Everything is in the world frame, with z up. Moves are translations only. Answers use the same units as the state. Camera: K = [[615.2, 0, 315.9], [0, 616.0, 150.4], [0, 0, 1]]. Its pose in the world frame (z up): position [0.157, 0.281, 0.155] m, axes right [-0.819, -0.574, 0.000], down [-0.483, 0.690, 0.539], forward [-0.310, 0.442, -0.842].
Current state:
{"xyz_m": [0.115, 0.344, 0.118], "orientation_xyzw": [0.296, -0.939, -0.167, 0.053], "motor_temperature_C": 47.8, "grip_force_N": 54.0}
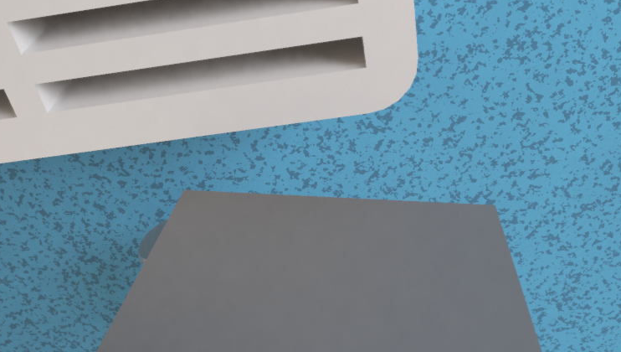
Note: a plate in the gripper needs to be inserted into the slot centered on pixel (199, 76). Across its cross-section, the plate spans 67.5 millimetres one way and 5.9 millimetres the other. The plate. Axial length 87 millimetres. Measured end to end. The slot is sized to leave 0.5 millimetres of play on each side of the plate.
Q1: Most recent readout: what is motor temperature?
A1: 47.8 C
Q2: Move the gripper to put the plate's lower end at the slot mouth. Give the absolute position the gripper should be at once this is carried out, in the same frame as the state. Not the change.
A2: [0.154, 0.338, 0.110]
